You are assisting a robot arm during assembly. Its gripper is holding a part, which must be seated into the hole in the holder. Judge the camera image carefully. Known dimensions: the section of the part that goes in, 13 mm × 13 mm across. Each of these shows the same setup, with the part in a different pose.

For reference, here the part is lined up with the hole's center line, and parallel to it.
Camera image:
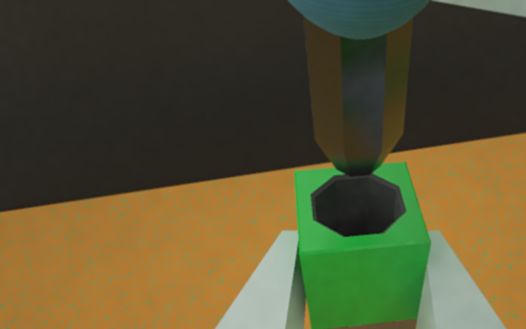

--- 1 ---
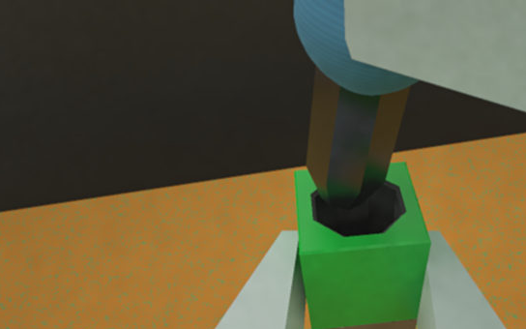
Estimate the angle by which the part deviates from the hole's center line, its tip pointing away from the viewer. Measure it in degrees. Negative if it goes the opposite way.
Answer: -3
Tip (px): (341, 196)

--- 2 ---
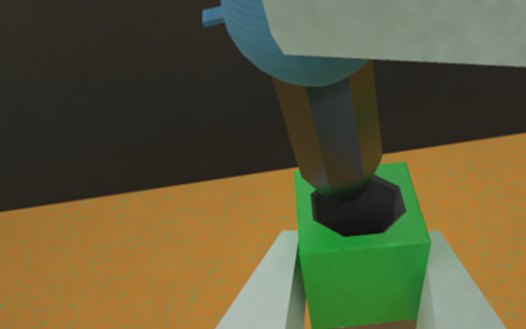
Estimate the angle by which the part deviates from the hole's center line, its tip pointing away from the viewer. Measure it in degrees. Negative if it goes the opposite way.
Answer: 0
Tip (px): (345, 188)

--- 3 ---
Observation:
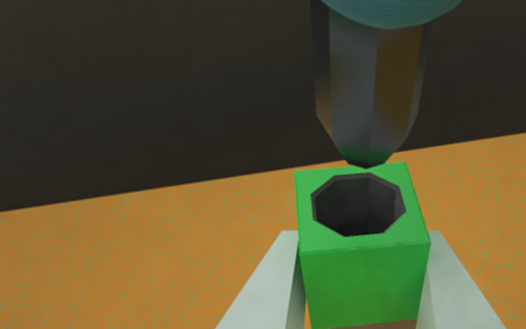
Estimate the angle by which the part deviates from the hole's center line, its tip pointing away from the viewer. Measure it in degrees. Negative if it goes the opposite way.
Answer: 6
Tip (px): (365, 151)

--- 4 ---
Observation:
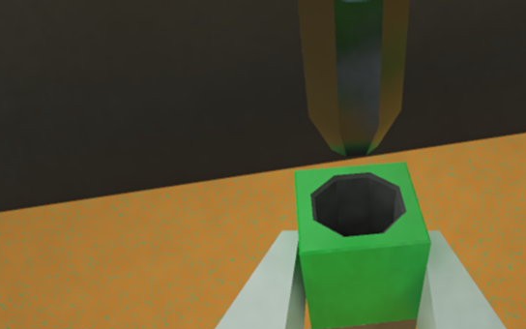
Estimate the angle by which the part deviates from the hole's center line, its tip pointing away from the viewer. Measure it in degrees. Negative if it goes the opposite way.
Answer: 0
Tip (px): (353, 142)

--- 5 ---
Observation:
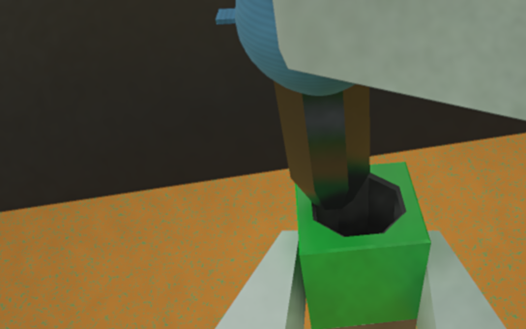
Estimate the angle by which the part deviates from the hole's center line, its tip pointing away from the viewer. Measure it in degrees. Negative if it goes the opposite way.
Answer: -2
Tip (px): (332, 196)

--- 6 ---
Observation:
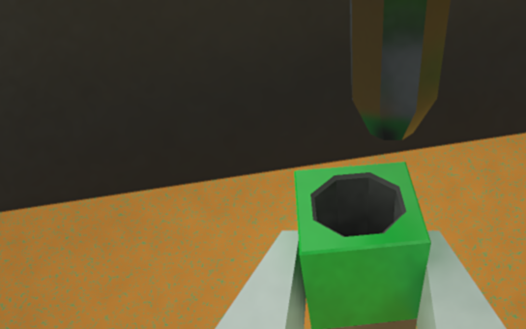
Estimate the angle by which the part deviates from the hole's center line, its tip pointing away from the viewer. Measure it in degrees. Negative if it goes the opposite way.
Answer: -3
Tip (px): (390, 128)
